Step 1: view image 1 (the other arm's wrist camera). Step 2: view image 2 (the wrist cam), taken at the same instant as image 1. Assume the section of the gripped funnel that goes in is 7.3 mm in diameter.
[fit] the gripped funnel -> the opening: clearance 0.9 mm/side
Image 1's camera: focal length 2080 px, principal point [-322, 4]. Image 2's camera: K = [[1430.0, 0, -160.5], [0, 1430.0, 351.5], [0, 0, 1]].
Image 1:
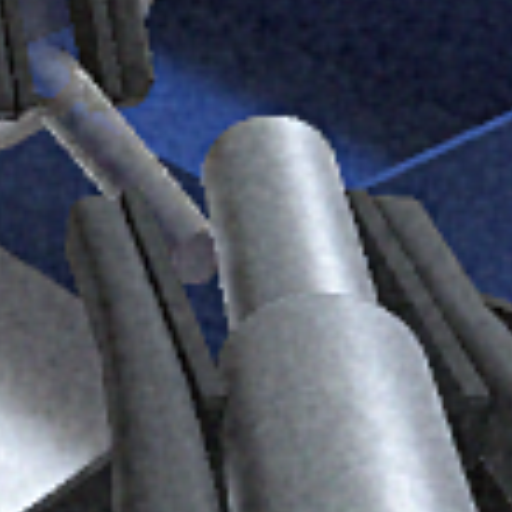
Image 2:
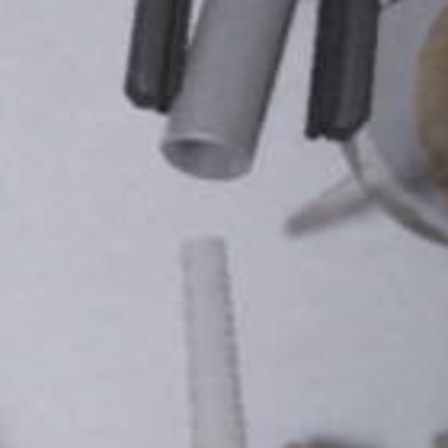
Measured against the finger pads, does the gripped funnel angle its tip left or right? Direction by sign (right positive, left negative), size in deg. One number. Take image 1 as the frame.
0

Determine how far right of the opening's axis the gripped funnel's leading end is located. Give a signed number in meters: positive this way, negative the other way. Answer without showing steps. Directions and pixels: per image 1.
-0.0078

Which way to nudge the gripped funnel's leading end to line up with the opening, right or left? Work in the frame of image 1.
Right

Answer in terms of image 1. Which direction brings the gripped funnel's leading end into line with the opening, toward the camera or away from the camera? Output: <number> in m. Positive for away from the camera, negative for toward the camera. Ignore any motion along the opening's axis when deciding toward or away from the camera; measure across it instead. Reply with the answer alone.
-0.0112

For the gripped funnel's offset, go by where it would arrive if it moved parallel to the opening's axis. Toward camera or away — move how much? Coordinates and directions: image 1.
11.2 mm toward the camera.

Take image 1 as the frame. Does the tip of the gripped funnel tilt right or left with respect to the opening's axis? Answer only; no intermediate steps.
Right

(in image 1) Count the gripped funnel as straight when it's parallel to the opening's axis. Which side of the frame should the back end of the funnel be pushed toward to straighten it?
Right
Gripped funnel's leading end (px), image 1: [198, 257]
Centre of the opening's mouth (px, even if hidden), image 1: [268, 170]
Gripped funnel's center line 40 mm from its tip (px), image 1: [50, 81]
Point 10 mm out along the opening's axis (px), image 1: [256, 120]
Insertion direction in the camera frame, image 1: [-0.14, 0.41, -0.90]
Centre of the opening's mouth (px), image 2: [204, 159]
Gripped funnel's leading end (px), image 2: [202, 244]
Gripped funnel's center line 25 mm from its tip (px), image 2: [217, 426]
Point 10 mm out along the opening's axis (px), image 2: [184, 229]
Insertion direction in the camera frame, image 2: [0.32, -0.91, 0.26]
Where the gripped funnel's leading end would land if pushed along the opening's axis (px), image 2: [212, 208]
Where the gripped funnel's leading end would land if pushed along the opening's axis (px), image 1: [203, 287]

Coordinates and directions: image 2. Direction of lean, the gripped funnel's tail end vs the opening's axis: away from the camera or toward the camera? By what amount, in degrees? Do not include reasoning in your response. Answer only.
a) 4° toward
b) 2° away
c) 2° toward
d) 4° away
d

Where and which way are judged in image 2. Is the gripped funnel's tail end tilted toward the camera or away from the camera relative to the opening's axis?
Away

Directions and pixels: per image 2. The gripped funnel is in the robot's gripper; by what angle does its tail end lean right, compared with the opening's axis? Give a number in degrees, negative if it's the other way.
19
